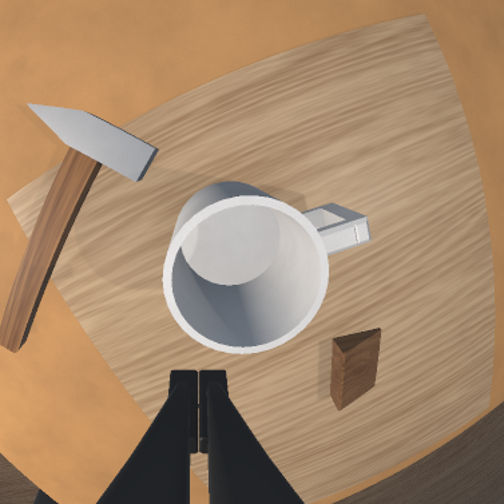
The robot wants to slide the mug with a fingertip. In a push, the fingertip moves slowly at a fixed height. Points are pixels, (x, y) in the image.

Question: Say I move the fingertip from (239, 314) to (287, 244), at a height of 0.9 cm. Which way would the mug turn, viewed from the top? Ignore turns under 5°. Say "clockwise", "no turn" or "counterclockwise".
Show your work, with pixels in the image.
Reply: In the image, it goes mostly up.
The center of mass is at (247, 247). Projected to the push's height, it's at (241, 236).
The push's line passes right of the center of mass.
Pushing up, right of the center of mass, turns it counterclockwise.
Answer: counterclockwise
